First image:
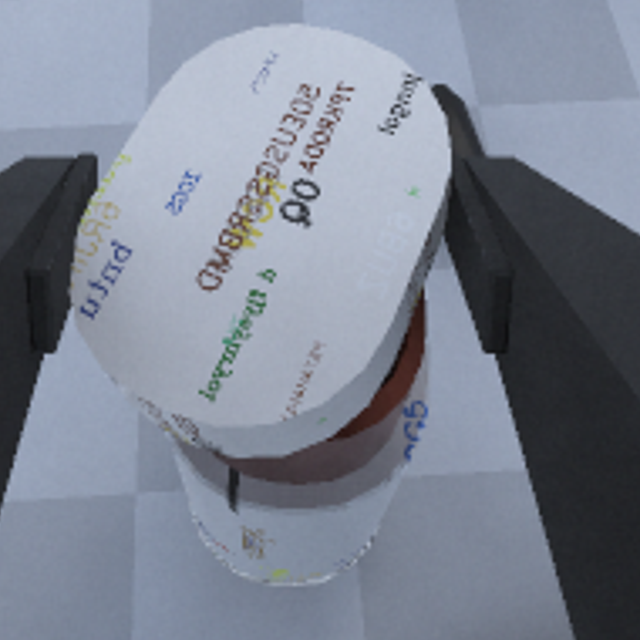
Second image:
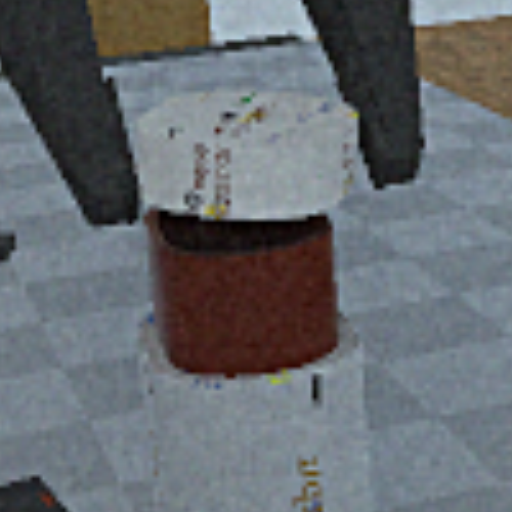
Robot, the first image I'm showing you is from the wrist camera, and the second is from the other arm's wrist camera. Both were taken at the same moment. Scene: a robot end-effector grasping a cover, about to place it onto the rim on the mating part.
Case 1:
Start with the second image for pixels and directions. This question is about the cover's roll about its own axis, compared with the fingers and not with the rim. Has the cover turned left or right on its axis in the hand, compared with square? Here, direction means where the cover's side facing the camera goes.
left
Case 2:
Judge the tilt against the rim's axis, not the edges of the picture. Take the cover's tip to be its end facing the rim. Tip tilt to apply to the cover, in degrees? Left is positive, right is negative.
-7°
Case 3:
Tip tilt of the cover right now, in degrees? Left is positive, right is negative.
+7°
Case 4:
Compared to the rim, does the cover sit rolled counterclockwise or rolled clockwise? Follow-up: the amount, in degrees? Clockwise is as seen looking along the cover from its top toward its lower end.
24 degrees clockwise
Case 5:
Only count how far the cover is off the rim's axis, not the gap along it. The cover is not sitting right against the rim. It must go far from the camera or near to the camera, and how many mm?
Near to the camera, by 1.3 mm.
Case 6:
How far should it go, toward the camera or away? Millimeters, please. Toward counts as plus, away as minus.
+1.3 mm
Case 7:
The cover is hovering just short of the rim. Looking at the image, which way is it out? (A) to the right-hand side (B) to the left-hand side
A
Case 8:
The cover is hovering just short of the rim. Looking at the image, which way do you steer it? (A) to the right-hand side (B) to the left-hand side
B
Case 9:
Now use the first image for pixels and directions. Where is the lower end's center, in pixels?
(275,244)
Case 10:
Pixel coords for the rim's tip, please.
(298,258)
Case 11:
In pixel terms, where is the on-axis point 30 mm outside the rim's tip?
(305,140)
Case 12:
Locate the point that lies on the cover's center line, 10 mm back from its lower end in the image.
(265,206)
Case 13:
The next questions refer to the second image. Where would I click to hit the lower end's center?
(248,183)
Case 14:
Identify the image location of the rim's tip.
(236,219)
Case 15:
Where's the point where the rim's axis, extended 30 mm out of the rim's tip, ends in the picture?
(222,56)
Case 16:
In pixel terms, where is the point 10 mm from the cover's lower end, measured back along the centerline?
(250,129)
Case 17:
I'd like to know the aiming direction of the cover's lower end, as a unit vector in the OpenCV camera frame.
[-0.05, 0.97, 0.23]
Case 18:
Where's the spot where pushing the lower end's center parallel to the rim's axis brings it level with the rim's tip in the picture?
(251,216)
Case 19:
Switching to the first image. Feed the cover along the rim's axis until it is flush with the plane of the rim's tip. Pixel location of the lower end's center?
(275,264)
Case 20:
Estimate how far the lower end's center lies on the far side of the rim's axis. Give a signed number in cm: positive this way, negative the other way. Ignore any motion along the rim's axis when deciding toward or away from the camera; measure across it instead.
-0.08
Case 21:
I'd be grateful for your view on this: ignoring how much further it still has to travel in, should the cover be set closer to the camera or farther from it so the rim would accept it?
farther
